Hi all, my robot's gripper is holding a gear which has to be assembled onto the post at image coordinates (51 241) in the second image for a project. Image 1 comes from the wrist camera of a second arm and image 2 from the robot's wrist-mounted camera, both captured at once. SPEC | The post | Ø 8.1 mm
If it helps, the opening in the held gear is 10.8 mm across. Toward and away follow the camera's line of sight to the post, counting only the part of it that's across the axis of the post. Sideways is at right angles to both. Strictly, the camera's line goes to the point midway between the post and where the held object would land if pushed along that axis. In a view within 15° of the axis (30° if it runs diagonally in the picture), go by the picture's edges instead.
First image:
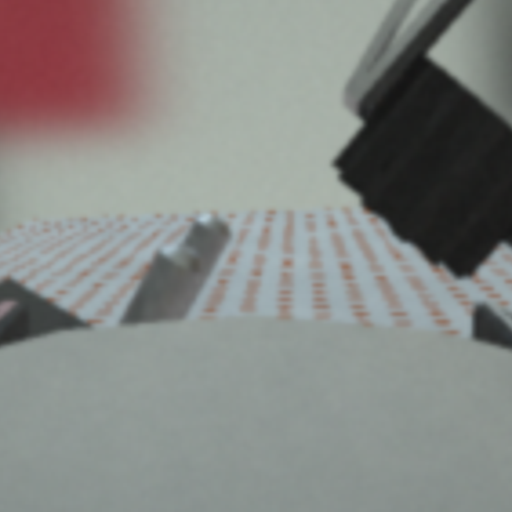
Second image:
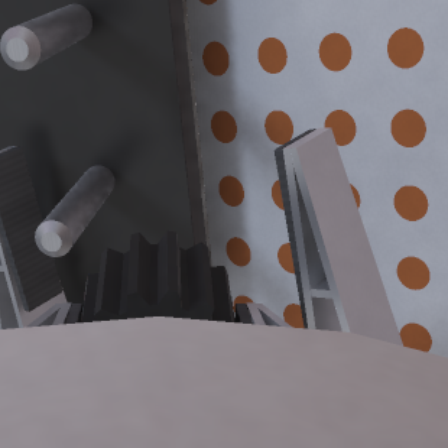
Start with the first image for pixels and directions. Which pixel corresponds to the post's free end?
(187, 249)
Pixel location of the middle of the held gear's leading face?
(402, 219)
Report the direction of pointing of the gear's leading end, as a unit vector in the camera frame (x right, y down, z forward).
[-0.59, 0.71, 0.38]
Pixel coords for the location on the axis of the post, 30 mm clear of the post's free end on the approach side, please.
(284, 80)
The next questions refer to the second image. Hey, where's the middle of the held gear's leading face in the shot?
(158, 296)
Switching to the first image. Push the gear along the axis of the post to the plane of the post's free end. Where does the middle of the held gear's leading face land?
(328, 338)
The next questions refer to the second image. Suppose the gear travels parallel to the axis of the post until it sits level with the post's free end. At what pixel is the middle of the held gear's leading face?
(174, 255)
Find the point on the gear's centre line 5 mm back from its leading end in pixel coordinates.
(158, 310)
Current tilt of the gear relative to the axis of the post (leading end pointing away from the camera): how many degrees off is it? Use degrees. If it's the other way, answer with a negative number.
-1
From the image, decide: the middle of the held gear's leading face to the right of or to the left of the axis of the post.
Right
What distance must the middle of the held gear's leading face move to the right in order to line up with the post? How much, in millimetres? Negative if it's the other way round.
-23.0
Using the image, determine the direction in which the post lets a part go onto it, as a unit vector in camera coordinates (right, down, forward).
[0.16, -0.43, 0.89]
